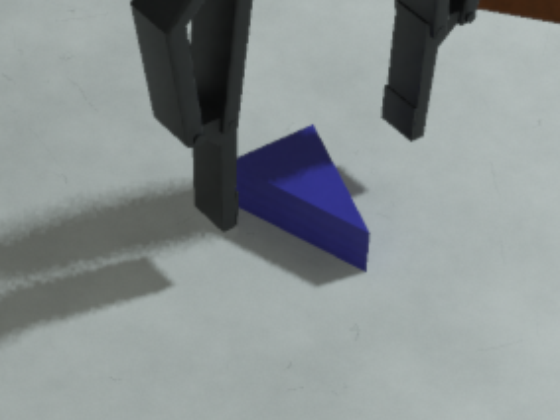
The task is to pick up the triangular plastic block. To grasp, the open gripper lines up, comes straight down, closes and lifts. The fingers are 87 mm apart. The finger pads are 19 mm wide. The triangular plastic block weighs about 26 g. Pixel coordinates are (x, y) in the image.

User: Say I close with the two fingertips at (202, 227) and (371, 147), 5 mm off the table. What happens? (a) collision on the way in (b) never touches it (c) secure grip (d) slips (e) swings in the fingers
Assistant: c
